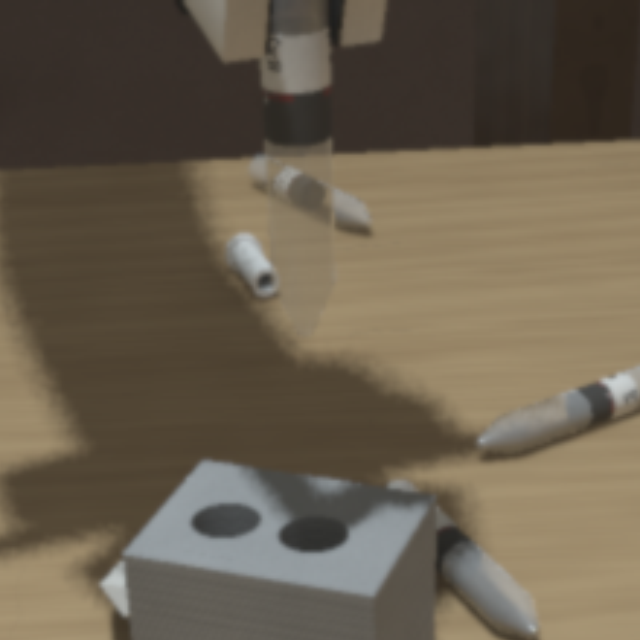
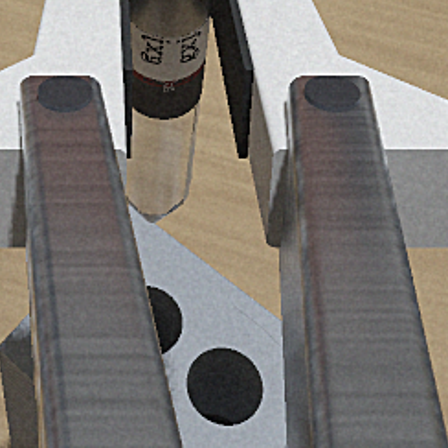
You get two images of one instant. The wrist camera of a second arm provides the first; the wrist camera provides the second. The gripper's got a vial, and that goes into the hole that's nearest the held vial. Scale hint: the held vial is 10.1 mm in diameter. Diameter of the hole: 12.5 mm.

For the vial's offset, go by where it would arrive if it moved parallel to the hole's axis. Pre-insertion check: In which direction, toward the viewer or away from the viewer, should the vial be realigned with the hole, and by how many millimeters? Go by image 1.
Toward the viewer, 1.1 mm
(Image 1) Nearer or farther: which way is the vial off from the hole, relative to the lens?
Farther
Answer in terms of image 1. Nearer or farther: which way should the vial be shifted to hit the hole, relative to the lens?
Nearer
